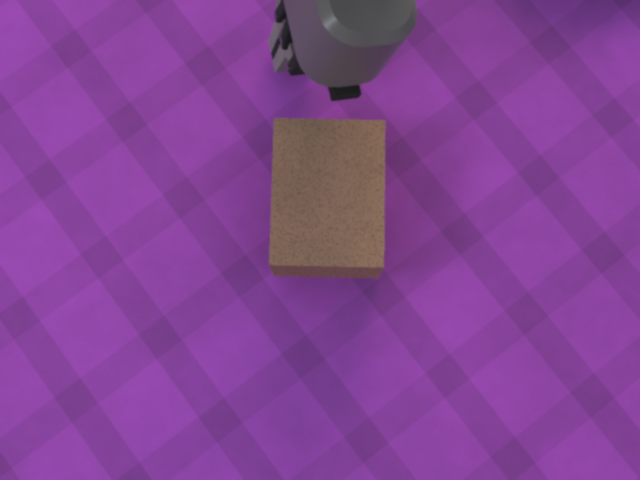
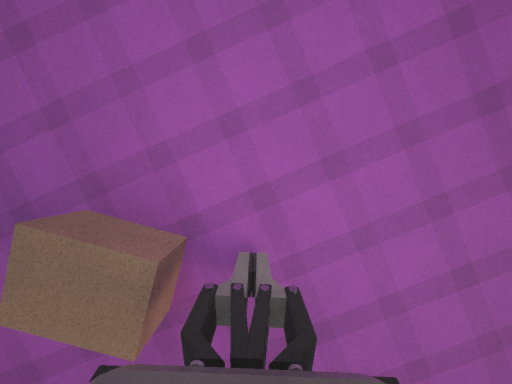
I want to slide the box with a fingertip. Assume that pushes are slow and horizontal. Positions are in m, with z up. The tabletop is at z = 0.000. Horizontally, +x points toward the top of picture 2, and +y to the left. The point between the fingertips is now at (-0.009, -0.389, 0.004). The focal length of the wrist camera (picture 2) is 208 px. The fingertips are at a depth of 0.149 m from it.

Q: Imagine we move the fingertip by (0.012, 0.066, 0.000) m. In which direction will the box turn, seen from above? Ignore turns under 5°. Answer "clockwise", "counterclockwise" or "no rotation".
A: counterclockwise

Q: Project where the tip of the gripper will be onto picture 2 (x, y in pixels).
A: (160, 247)

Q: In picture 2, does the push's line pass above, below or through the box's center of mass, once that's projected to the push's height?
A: Above it

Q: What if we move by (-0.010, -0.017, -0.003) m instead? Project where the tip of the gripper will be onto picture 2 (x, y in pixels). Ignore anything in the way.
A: (276, 277)
